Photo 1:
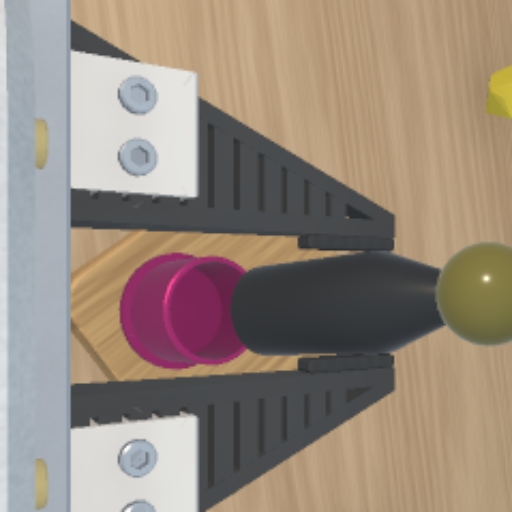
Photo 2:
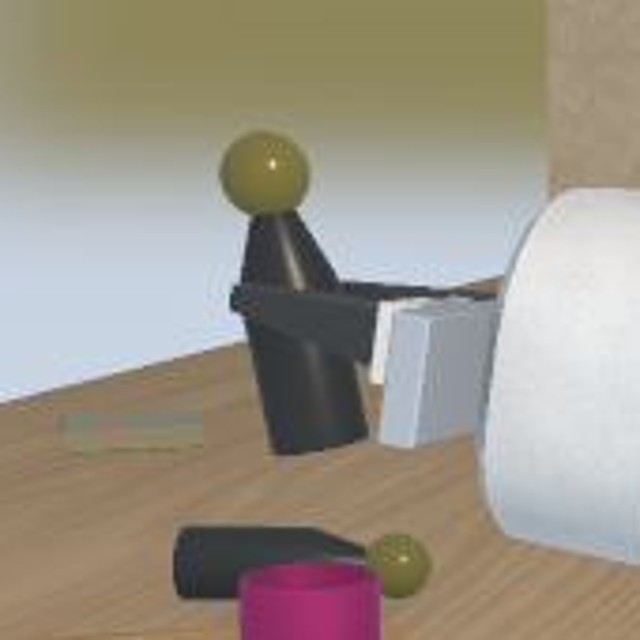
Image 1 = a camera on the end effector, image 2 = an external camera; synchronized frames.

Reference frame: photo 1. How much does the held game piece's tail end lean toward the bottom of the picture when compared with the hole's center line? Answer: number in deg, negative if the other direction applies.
-2.5
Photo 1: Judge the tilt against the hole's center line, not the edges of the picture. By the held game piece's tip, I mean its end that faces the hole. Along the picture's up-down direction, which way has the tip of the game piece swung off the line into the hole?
Downward
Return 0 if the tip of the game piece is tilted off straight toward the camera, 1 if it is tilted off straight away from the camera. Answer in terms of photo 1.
0
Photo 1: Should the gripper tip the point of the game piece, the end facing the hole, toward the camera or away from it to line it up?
Away from it
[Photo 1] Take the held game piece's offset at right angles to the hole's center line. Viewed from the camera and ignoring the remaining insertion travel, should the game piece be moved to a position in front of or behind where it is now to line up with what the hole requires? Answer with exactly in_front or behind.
behind
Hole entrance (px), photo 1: (215, 310)
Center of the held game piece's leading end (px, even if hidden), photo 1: (263, 310)
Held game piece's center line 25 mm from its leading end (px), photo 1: (361, 303)
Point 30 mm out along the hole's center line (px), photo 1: (292, 309)
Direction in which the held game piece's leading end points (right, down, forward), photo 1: [-0.77, 0.07, 0.63]
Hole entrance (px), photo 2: (309, 576)
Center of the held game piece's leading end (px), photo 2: (321, 446)
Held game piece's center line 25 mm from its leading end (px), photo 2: (293, 310)
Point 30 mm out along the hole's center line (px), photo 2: (305, 414)
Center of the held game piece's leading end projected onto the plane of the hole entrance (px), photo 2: (324, 577)
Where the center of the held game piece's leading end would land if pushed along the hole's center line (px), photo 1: (204, 311)
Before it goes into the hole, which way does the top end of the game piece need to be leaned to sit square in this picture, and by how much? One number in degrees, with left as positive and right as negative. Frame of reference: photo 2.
-9.9°
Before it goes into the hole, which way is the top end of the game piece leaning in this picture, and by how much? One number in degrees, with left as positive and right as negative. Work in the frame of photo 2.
9.9°
